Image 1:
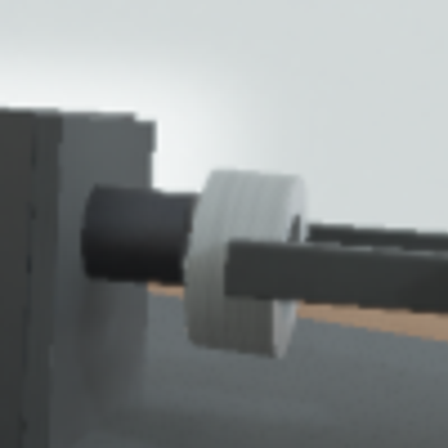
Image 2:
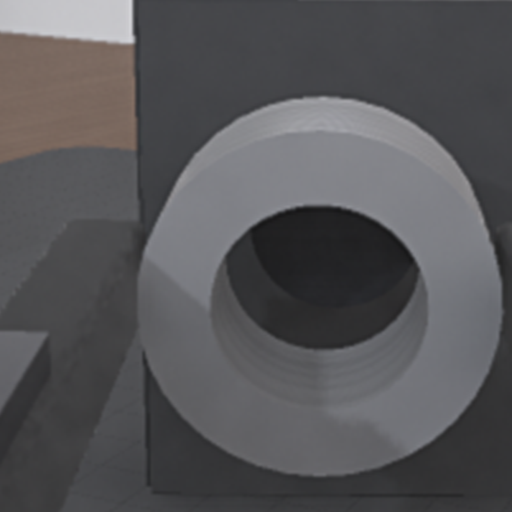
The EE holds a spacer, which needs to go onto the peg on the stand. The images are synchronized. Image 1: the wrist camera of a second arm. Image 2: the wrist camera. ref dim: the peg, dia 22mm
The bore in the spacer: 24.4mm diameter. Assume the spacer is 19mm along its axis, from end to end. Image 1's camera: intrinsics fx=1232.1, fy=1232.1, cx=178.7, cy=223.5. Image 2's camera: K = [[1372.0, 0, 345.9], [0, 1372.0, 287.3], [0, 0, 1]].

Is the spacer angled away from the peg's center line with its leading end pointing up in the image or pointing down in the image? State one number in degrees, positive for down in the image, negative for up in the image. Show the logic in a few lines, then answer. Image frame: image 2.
Leading end at (323, 259)
10 mm back along its center line: (321, 284)
If it were straight, that would be at (323, 281)
The difference has a component of 3.2 px down in the image
At about 8.18 px/mm, that's 3.2 / 8.18 = 0.4 mm
Its tail end leans asin(0.4 / 10) = 2° that way, so its leading end points up in the image
Final answer: -2
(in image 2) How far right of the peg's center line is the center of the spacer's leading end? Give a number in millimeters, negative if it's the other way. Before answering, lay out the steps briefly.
Leading end at (323, 259), peg at (336, 225)
Gap along the axis ≈ 3.8 mm
Pushed straight on, it lands at (323, 251)
Its miss has a component of 13.6 px left
Scale that way ≈ 7.89 px/mm
Offset = 13.6 / 7.89 = 1.7 mm
Final answer: -1.7
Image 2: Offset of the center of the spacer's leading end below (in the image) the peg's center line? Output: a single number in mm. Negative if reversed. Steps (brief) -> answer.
Leading end at (323, 259), peg at (336, 225)
Gap along the axis ≈ 3.8 mm
Pushed straight on, it lands at (323, 251)
Its miss has a component of 26.2 px down in the image
Scale that way ≈ 7.65 px/mm
Offset = 26.2 / 7.65 = 3.4 mm
Final answer: 3.4
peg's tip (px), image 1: (192, 239)
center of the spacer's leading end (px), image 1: (206, 256)
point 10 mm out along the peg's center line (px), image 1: (236, 242)
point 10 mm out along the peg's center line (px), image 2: (337, 244)
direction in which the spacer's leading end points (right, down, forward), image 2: [0.01, -0.32, 0.95]
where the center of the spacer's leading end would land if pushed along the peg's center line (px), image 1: (190, 255)
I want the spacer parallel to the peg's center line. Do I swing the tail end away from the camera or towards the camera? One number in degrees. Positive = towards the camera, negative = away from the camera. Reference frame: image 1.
-1
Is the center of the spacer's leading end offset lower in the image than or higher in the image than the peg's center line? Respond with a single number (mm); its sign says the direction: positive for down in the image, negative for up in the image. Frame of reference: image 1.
3.6
